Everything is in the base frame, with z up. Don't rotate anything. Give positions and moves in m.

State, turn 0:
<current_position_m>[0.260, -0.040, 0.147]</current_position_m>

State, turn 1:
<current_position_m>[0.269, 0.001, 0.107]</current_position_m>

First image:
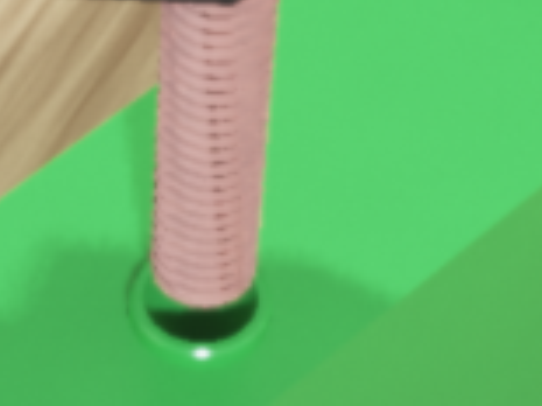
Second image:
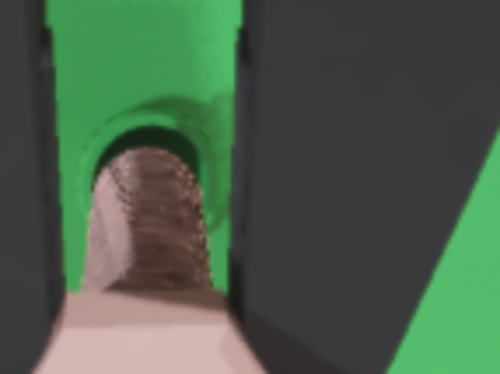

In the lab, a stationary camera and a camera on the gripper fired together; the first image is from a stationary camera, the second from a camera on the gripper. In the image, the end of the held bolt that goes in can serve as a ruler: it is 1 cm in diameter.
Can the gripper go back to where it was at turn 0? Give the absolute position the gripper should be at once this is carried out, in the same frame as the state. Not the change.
[0.260, -0.040, 0.147]
